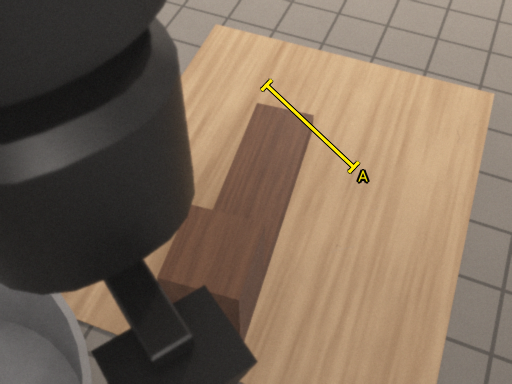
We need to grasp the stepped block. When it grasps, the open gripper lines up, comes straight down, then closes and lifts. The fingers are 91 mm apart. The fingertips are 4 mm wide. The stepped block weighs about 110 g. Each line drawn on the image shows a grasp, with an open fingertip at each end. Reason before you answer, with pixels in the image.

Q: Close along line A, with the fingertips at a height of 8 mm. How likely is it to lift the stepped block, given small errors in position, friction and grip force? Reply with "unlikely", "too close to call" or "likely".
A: Open fingertips: [266, 85] and [353, 167]
Way in: clear.
The fingers overlap it by 10 mm from their tips.
They only catch its edge, so the first finger pushes it aside.
Answer: unlikely
